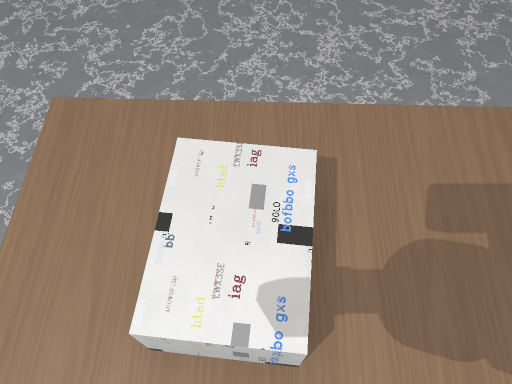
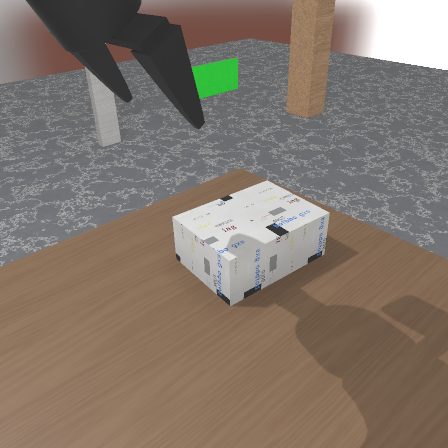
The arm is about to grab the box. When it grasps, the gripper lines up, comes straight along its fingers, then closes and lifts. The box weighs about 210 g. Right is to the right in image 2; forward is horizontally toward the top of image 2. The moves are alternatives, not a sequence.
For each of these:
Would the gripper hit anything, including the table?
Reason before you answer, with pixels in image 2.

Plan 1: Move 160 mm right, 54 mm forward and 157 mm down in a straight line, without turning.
Path of the gripper's tip: (161, 112) to (328, 236)
Height above the table: 198 mm to 41 mm
After 205 mm, a finger hits the box at (281, 212).
Answer: Yes

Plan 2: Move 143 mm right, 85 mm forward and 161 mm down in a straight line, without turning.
Path of the gripper's tip: (161, 112) to (307, 224)
Height above the table: 198 mm to 37 mm
After 201 mm, a finger hits the box at (263, 201).
Answer: Yes
